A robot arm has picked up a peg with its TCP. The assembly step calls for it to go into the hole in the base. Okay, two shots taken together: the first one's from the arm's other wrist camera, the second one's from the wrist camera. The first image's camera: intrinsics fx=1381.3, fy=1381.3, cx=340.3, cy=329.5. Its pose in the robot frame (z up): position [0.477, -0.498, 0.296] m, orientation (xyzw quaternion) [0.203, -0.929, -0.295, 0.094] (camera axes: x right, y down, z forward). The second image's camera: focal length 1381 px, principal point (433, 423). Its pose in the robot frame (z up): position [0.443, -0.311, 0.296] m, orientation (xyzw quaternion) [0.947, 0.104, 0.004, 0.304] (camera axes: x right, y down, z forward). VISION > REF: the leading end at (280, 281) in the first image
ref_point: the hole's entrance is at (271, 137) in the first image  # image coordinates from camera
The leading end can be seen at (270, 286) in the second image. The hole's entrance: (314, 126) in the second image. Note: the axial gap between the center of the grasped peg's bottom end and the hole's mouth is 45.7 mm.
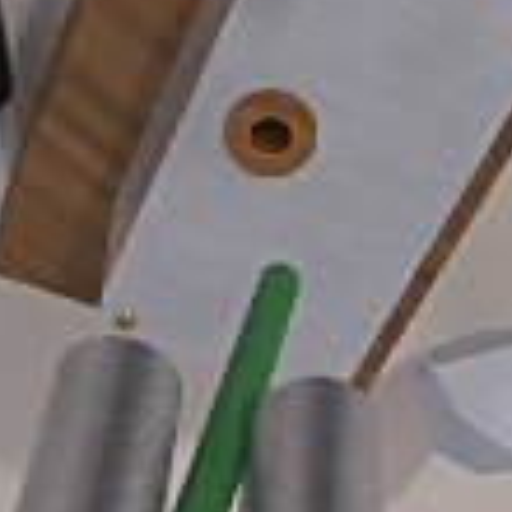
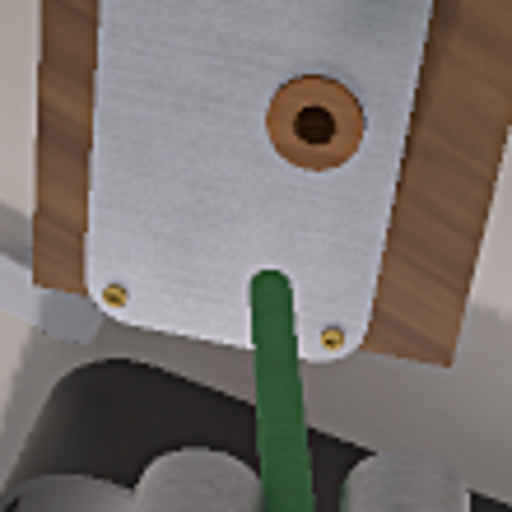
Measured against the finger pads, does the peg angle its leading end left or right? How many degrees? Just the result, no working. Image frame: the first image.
Right, 8°

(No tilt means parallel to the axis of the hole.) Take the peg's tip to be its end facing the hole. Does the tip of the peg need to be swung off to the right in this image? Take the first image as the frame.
No.

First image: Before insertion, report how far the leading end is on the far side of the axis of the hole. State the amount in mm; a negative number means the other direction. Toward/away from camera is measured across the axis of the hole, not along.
-2.4

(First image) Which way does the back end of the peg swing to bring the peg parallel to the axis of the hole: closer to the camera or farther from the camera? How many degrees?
Farther, 9°

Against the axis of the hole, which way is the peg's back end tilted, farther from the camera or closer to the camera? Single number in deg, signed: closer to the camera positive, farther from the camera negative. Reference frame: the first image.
9

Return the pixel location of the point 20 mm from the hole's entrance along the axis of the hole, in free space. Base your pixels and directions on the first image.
(272, 199)

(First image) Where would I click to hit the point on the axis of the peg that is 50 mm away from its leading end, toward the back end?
(210, 485)

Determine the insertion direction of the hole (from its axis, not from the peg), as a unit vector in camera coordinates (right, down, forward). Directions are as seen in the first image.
[-0.05, -0.59, 0.81]

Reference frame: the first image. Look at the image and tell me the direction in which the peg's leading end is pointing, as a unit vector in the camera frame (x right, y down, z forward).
[0.10, -0.45, 0.89]

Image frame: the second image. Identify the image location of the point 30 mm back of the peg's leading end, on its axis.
(283, 442)

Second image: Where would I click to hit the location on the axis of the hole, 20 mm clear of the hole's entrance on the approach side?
(296, 182)

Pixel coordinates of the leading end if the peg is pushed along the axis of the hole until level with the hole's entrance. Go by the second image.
(315, 141)

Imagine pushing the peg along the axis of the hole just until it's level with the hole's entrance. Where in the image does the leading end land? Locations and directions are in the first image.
(274, 123)

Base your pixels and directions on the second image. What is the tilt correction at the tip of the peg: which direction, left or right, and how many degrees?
Right, 13°

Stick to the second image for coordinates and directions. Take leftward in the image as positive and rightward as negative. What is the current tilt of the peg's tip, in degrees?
13°
